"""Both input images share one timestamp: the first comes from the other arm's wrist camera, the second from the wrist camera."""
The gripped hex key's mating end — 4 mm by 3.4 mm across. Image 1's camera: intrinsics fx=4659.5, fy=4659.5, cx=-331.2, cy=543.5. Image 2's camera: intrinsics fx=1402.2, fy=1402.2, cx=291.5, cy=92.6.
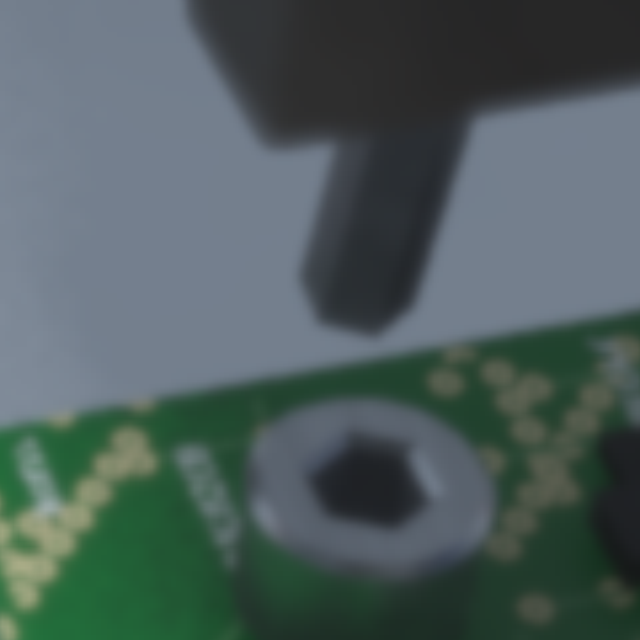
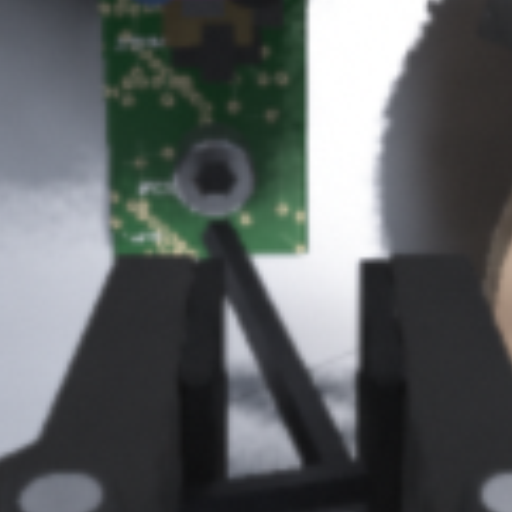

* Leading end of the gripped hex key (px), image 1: (355, 295)
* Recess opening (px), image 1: (371, 480)
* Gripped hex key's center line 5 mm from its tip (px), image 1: (382, 204)
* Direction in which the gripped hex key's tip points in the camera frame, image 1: [-0.05, 0.55, 0.83]
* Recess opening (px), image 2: (215, 180)
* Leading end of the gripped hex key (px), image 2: (218, 234)
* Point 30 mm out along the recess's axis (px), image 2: (226, 319)
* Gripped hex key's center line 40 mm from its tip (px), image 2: (328, 462)
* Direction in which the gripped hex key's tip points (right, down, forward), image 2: [-0.25, -0.33, 0.91]
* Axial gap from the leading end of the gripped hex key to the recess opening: 9 mm
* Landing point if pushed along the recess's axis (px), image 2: (215, 195)
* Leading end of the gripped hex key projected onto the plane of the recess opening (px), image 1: (322, 489)
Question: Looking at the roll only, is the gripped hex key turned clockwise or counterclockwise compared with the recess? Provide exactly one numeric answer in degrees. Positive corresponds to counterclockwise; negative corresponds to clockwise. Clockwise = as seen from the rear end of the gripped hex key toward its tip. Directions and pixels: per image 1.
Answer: 0
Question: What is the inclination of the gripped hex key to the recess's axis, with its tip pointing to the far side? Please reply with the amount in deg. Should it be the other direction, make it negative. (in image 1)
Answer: 9
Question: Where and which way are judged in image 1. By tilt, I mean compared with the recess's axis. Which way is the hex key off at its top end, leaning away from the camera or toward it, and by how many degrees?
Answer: Toward the camera, 9°
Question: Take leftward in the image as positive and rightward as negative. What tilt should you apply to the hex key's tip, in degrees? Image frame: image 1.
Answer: -4°
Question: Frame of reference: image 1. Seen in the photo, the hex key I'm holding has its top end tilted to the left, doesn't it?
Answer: No
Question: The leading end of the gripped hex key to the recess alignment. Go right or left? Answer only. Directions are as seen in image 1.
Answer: Right
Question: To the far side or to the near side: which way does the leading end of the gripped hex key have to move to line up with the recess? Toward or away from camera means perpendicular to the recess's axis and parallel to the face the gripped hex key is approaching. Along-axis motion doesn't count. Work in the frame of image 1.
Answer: Far side
